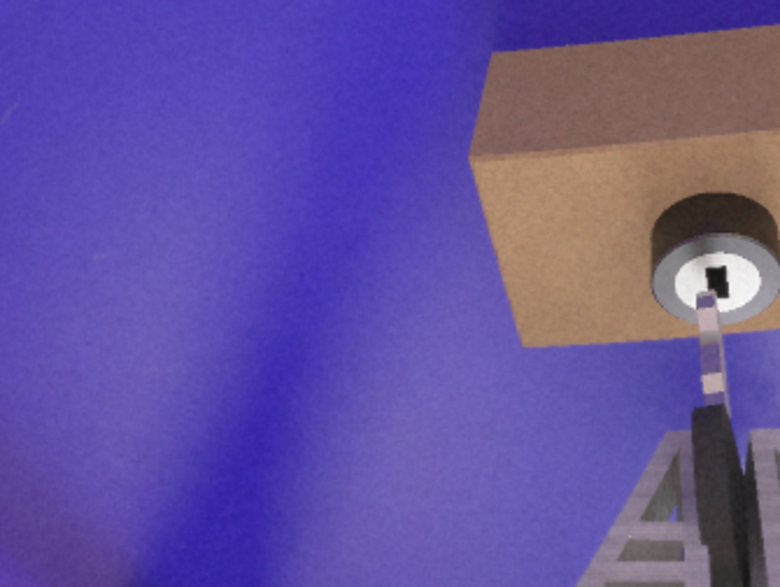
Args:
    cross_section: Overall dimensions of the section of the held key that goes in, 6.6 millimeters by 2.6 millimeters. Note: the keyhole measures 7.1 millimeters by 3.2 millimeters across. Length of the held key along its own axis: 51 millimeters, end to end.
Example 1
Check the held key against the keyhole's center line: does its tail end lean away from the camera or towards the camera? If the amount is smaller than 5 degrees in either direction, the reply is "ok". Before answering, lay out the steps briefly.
If it were straight, the held key would be seen about 47° from end-on
It's seen about 48° from end-on
Its tail end leans 48 - 47 = 1° away from the camera, so its tip points towards the camera
=> ok

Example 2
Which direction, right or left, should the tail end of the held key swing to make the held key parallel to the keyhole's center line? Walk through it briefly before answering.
Tip at (707, 295)
30 mm back along its center line: (722, 466)
If it were straight, that would be at (715, 463)
The difference has a component of 6.5 px right
At about 8.0 px/mm, that's 6.5 / 8.0 = 0.8 mm
Its tail end leans asin(0.8 / 30) = 2° that way, so its tip points left
=> left

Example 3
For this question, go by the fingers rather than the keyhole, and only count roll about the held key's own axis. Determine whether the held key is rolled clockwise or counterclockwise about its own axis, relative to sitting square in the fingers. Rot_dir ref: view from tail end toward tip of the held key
counterclockwise

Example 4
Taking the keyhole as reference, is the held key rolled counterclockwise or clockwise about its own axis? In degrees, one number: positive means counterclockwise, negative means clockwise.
5
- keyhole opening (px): (717, 283)
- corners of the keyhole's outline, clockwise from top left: (704, 267), (726, 265), (729, 298), (708, 300)
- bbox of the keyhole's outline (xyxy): [704, 265, 729, 300]
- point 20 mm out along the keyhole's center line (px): (724, 388)
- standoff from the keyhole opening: 2.4 mm
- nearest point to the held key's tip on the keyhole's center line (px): (718, 294)
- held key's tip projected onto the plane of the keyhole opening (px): (706, 283)
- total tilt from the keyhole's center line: 2 degrees
